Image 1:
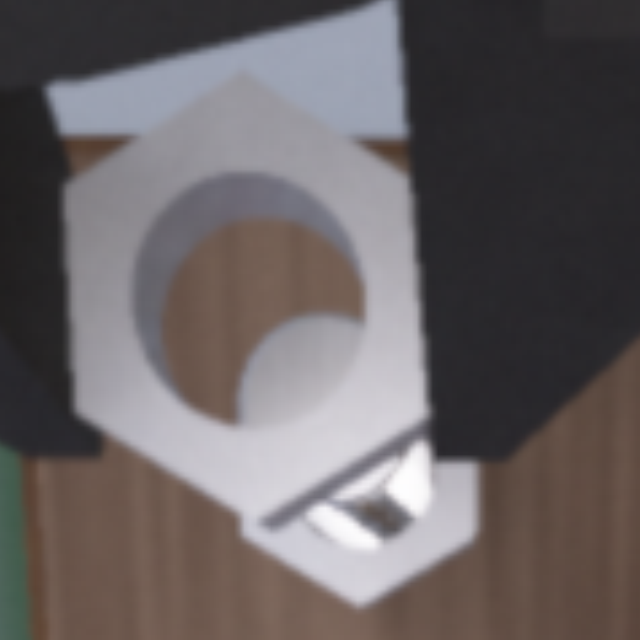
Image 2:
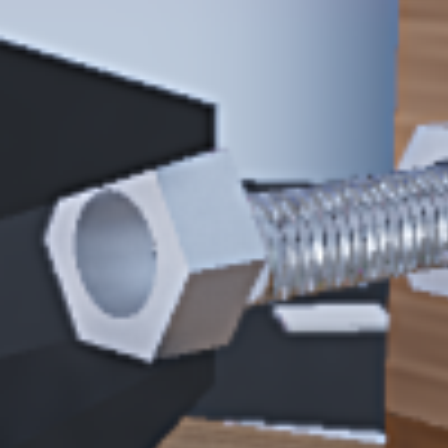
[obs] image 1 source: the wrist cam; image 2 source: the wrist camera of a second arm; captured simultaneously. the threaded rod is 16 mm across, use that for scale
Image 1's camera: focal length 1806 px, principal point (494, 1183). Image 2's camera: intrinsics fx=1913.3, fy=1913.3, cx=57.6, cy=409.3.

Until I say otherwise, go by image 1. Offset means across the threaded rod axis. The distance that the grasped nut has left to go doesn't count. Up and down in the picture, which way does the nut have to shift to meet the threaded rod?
Down

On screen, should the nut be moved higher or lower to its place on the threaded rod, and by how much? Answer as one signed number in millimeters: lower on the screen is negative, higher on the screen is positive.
-4.1 mm
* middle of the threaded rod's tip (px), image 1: (328, 410)
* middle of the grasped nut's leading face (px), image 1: (268, 335)
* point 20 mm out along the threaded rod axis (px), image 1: (308, 374)
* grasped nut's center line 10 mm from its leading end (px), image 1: (254, 311)
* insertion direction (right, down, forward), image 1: [-0.02, -0.28, 0.96]
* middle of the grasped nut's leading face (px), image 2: (193, 240)
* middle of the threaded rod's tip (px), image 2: (234, 252)
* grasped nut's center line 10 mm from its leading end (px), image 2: (135, 250)
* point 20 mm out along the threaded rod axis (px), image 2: (123, 272)
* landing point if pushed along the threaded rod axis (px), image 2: (255, 230)
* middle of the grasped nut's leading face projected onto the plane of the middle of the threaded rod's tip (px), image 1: (282, 358)

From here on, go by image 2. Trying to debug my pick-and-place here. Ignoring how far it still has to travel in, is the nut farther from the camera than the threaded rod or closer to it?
Closer

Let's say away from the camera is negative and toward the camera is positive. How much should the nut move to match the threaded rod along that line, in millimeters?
-4.9 mm
